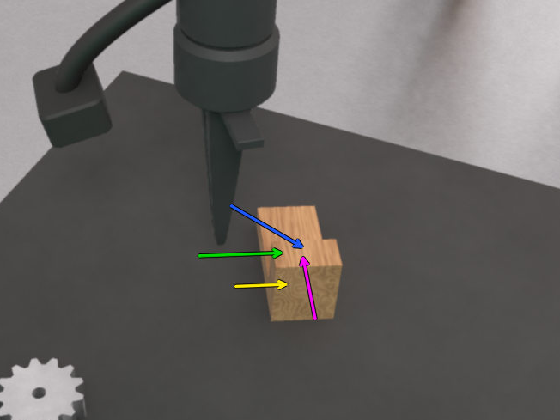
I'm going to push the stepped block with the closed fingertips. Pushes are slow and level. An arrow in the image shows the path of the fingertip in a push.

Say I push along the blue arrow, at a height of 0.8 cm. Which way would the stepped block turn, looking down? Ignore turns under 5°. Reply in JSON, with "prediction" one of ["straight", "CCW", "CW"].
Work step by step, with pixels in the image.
The push goes from (231, 205) to (301, 246).
In the image, it goes mostly right.
The center of mass is at (297, 264). Projected to the push's height, it's at (296, 273).
The push's line passes above the center of mass.
Pushing right, above the center of mass, turns it clockwise.
Answer: {"prediction": "CW"}
